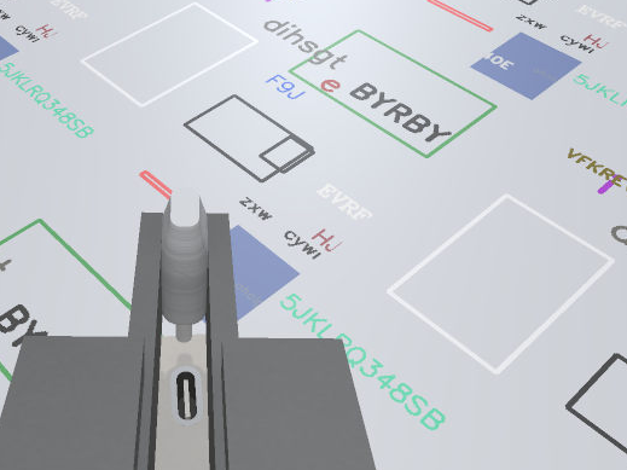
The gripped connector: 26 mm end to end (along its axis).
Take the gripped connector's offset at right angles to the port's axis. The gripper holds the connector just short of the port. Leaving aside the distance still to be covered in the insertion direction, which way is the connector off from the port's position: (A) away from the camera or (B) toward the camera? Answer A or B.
A

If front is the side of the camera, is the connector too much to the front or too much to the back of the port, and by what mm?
Too much to the back, 8.5 mm.

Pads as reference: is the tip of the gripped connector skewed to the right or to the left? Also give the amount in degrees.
0.0°

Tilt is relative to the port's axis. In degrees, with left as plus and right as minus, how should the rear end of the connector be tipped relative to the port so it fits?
+2.2°

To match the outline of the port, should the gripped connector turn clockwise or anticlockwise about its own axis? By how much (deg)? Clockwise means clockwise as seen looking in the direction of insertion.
3.2° anticlockwise

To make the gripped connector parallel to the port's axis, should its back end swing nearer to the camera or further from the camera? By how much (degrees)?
1.2° nearer

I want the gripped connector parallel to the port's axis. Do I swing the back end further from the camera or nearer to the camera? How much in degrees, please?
1.2° nearer
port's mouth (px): [186, 395]
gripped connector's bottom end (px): [184, 322]
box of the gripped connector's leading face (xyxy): [175, 302, 191, 343]
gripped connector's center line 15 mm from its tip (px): [184, 257]
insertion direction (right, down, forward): [0.03, 0.77, 0.64]
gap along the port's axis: 7.2 mm
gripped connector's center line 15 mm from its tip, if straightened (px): [180, 259]
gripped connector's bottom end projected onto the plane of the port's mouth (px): [185, 349]
